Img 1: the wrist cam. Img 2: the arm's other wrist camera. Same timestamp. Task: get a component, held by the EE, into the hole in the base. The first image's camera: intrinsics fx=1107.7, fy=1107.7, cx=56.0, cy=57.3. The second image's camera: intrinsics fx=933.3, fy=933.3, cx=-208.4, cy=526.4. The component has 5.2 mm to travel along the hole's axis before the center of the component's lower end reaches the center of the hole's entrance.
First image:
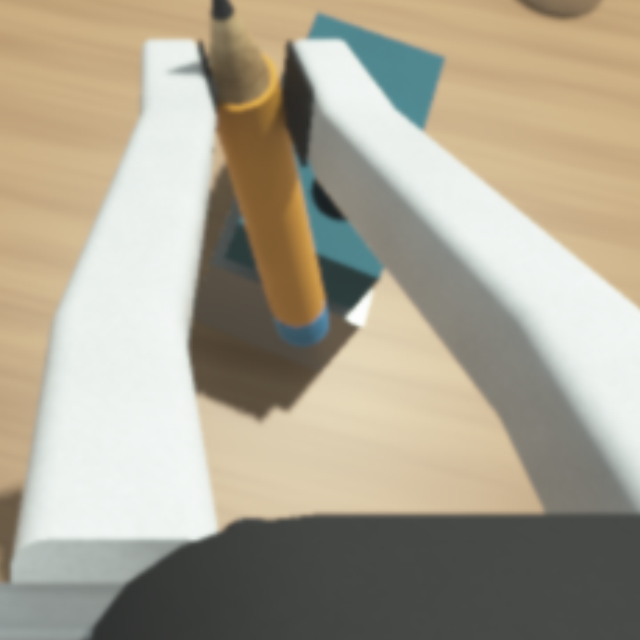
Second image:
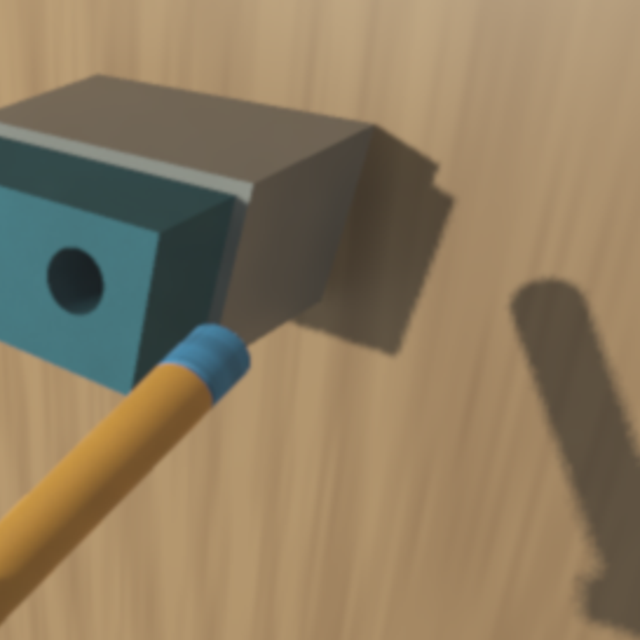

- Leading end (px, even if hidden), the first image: [302, 323]
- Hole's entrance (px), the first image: [340, 194]
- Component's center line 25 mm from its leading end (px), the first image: [290, 275]
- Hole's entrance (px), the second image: [74, 281]
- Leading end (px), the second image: [223, 348]
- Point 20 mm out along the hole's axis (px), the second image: [9, 313]
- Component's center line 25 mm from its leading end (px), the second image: [135, 436]
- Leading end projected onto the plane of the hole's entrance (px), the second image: [239, 338]
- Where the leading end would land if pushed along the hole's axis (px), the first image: [297, 329]
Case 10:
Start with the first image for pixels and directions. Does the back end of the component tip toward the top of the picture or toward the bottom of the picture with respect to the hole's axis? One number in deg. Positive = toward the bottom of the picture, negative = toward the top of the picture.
-7
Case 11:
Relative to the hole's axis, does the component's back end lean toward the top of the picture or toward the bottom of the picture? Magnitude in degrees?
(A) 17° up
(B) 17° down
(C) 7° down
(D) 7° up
D
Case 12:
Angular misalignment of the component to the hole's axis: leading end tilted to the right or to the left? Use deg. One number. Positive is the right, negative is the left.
17
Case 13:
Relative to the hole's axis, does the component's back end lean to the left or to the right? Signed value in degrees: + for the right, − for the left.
-17
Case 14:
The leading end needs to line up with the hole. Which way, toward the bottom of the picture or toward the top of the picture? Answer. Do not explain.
Up
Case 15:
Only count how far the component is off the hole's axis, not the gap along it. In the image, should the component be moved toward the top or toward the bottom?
Top
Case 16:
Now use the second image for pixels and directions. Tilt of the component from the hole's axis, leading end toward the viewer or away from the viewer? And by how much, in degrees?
13° toward
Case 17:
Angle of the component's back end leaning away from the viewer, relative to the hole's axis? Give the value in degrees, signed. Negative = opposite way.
13
